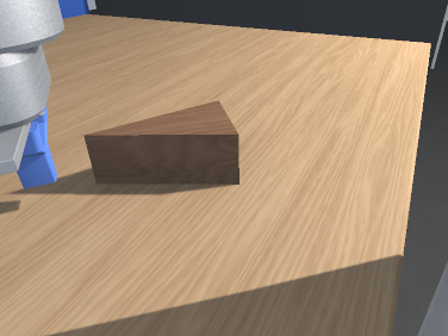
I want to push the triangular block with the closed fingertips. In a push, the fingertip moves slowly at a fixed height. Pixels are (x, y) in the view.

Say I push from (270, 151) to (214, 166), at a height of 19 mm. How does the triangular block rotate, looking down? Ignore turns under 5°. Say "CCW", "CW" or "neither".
CW
